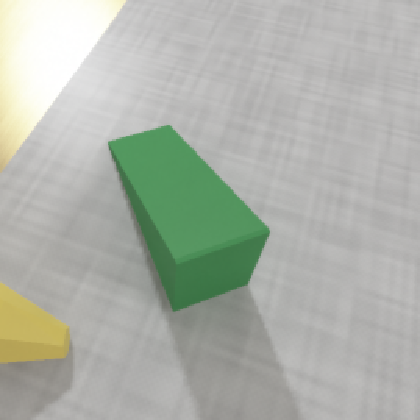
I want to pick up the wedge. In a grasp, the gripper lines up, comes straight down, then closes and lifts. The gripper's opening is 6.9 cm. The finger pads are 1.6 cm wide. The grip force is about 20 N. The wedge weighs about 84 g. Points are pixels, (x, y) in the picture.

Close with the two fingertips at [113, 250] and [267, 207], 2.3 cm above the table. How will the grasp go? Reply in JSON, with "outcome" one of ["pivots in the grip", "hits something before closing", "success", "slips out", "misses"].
{"outcome": "success"}
